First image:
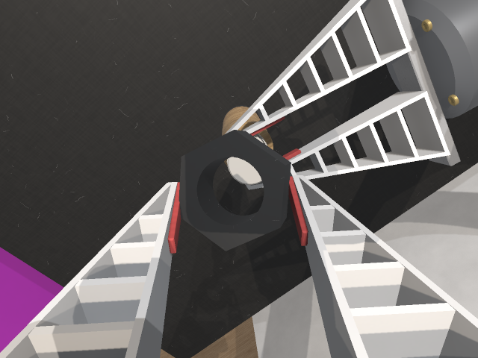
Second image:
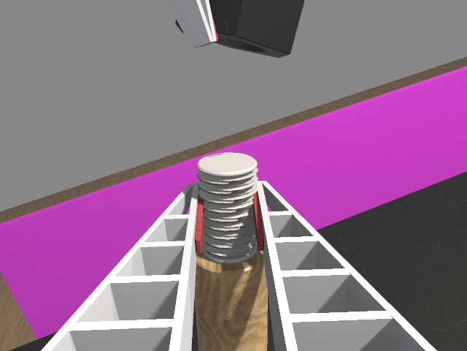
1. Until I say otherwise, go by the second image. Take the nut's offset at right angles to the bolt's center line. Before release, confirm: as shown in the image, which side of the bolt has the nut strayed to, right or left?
Right
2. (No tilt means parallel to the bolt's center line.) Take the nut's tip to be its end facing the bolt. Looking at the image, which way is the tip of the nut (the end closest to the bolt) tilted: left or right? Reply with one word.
left
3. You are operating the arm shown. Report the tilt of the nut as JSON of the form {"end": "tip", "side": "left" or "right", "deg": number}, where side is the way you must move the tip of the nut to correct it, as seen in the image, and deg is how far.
{"end": "tip", "side": "right", "deg": 15}
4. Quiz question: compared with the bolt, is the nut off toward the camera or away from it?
Away from it
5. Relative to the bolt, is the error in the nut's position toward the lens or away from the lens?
Away from the lens
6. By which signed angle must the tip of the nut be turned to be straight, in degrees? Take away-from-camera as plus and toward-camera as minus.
+9°
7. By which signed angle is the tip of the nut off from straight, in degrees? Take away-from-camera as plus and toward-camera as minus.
-9°
